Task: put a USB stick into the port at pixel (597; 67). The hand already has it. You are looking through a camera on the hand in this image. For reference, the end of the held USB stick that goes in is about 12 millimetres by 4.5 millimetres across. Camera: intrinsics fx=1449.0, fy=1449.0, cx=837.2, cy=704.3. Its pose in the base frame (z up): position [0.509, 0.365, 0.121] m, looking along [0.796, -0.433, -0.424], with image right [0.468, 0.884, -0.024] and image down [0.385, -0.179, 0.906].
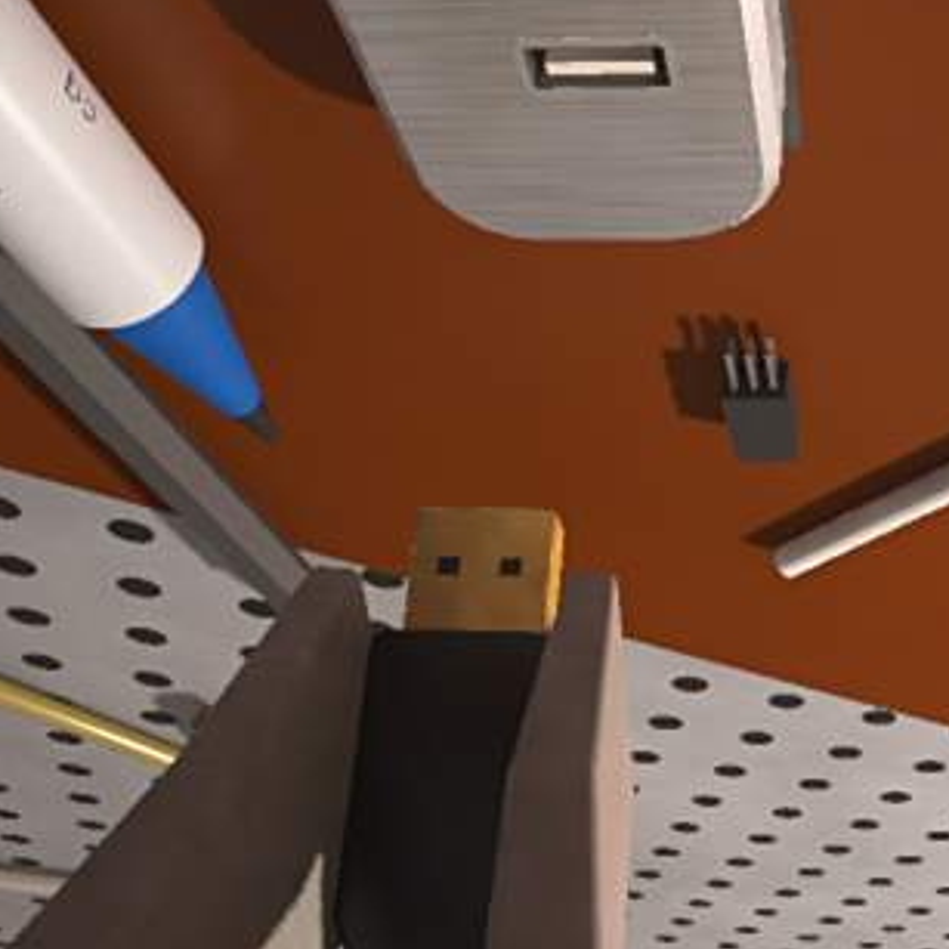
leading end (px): (492, 518)
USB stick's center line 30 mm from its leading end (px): (455, 850)
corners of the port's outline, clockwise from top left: (520, 47), (662, 44), (671, 86), (534, 89)
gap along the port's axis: 38.3 mm
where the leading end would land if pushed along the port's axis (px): (531, 163)
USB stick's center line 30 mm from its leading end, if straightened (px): (455, 850)

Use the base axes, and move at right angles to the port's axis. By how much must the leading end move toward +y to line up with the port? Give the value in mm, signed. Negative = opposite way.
13.3

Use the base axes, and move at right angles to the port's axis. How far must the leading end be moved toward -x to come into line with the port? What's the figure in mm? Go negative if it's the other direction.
7.2

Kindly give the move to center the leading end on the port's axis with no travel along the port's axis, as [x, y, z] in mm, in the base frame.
[-7.2, 13.3, 1.2]

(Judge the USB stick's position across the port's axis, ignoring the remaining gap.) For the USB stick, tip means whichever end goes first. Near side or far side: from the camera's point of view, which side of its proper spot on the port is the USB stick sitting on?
Far side

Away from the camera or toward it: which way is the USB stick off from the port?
away

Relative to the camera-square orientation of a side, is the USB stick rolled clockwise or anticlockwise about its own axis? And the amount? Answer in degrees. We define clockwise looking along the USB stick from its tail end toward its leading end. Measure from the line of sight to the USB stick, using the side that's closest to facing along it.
anticlockwise, 15°

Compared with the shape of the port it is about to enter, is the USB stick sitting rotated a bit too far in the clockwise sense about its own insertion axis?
Yes

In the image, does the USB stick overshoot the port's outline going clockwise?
Yes.
